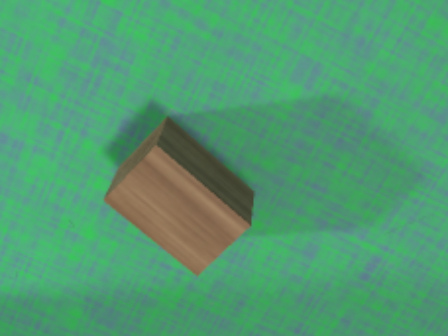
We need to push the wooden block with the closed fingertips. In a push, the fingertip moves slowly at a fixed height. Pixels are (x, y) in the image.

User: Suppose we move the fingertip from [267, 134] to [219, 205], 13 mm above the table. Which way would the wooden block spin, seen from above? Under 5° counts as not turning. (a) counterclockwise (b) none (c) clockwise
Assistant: c
